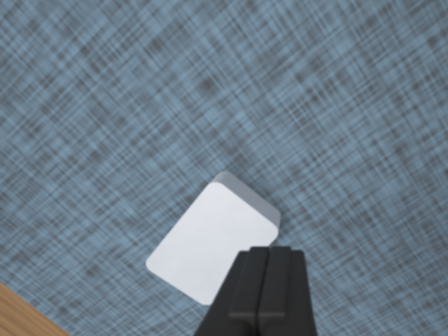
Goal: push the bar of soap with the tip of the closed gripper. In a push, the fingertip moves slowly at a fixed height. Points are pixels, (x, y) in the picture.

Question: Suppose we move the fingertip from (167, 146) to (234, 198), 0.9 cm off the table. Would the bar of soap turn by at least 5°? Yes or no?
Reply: Yes
